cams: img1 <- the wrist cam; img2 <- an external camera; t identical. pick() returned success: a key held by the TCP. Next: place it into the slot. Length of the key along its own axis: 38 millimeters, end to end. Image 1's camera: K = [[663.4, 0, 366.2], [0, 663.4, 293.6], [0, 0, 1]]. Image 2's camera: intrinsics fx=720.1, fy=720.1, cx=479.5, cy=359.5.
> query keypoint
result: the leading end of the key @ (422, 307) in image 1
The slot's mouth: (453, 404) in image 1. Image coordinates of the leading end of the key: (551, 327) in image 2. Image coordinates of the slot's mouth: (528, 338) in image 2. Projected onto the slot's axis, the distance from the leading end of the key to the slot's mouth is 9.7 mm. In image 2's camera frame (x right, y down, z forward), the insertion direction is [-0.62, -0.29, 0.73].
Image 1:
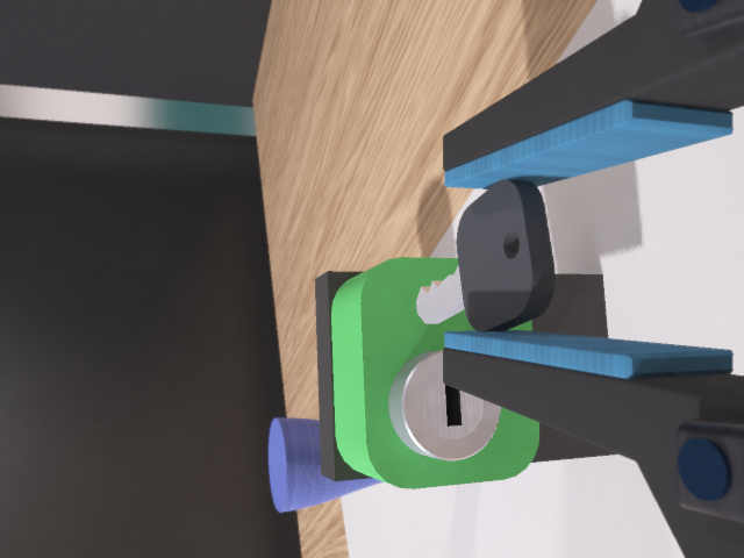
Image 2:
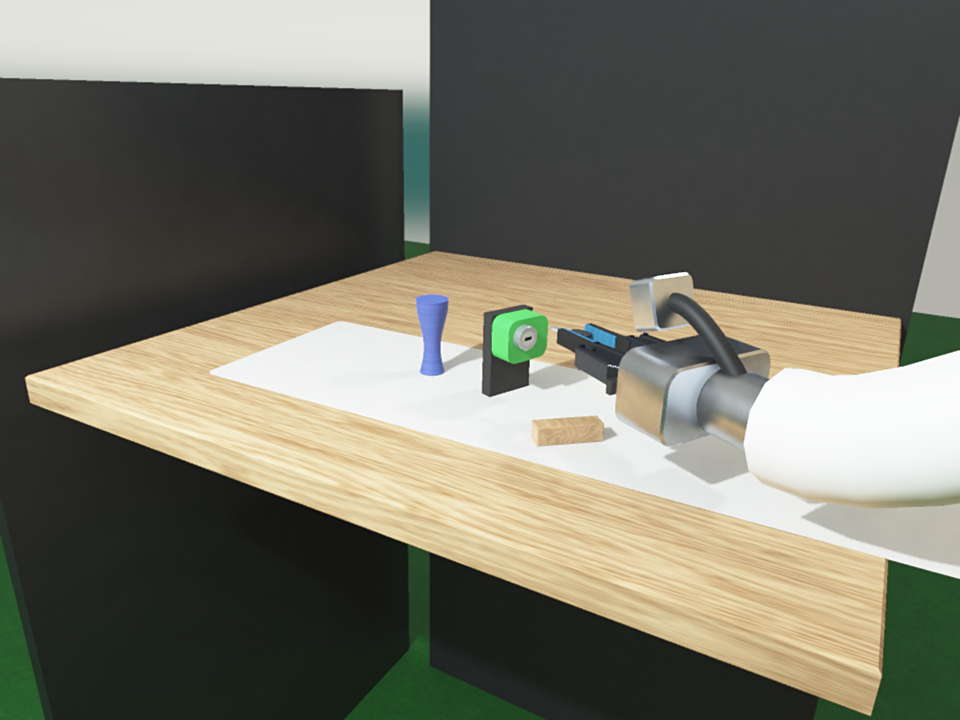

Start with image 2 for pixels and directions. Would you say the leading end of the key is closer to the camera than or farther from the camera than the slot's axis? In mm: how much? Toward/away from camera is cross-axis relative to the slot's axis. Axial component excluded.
Farther, 12.5 mm

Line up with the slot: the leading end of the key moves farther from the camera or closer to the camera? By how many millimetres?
Closer, 12.5 mm

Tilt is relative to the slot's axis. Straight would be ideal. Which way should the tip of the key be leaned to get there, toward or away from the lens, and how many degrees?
Away from the lens, 7°

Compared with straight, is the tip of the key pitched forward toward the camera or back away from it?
The tip is pitched forward toward the camera.

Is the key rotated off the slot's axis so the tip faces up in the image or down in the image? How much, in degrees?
Down, 3 deg

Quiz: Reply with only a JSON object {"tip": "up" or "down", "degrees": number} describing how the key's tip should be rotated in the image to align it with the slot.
{"tip": "up", "degrees": 3}

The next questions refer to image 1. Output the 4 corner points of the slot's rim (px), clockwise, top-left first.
(444, 383), (459, 383), (461, 425), (447, 426)

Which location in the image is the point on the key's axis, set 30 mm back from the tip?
(505, 255)

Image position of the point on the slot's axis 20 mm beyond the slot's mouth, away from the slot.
(505, 407)

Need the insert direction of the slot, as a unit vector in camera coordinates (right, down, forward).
[-0.32, 0.13, 0.94]

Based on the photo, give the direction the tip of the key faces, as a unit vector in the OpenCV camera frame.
[-0.31, 0.26, 0.91]

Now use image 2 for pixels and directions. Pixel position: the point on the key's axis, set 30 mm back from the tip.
(579, 335)

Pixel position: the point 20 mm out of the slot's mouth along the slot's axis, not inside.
(543, 344)

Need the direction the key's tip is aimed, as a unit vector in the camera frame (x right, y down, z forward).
[-0.73, -0.26, 0.64]

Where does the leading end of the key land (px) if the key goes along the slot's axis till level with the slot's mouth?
(544, 324)

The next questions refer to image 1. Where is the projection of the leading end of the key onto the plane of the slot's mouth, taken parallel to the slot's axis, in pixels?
(403, 312)

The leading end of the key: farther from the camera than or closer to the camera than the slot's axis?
Closer

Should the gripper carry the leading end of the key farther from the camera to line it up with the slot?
Yes
